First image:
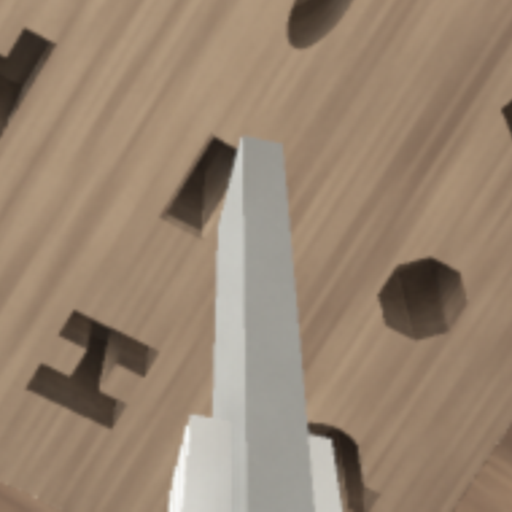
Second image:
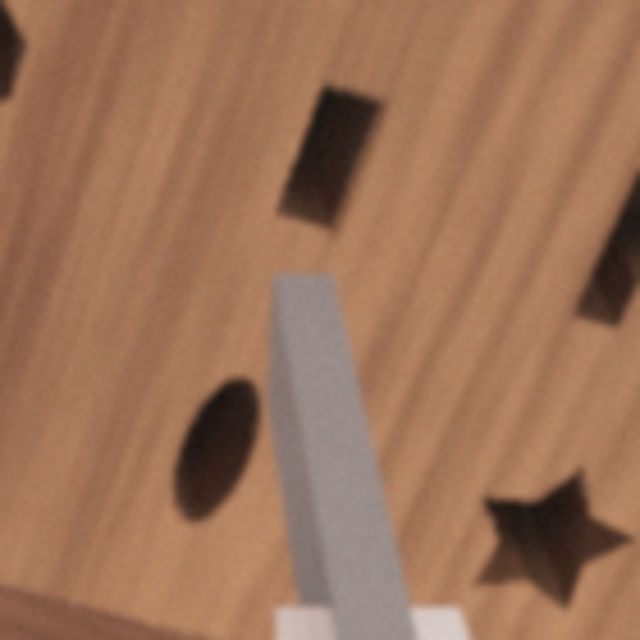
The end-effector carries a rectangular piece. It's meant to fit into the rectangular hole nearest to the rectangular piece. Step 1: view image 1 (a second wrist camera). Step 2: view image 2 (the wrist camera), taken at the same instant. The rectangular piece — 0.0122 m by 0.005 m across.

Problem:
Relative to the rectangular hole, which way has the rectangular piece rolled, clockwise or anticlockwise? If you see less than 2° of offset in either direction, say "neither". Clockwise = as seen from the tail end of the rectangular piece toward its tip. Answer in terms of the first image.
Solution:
Anticlockwise
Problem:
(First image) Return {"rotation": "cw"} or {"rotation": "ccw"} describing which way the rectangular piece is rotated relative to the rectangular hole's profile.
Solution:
{"rotation": "ccw"}
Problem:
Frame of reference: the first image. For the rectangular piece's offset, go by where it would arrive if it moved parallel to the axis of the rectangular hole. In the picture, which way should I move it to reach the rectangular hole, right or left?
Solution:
left
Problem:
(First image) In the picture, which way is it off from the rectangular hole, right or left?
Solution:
right
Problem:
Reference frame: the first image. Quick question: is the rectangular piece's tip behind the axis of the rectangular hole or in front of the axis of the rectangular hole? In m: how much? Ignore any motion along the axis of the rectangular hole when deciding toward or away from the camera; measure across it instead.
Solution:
In front, 0.0081 m
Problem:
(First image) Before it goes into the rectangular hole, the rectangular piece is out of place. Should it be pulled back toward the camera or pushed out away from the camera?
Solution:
Pushed out
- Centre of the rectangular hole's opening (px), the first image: (207, 186)
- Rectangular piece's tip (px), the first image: (250, 184)
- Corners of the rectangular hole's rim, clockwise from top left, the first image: (213, 137), (249, 156), (201, 234), (165, 215)
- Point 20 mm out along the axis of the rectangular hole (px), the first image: (203, 256)
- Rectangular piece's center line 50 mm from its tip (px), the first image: (256, 436)
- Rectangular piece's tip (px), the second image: (299, 337)
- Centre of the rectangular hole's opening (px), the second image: (327, 161)
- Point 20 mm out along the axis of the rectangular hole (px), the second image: (349, 250)
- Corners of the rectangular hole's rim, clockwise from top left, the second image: (322, 87), (381, 105), (331, 233), (273, 216)
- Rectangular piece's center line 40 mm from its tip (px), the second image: (346, 583)
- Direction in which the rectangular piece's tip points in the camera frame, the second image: [-0.01, -0.53, 0.85]
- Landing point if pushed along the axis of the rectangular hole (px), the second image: (283, 255)
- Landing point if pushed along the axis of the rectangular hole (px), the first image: (248, 129)
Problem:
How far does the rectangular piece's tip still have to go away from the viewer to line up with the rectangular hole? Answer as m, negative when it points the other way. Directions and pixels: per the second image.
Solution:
-0.0080
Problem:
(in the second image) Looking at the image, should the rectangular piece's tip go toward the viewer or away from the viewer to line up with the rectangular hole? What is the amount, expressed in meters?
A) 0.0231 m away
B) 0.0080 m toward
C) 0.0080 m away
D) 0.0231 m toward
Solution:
B
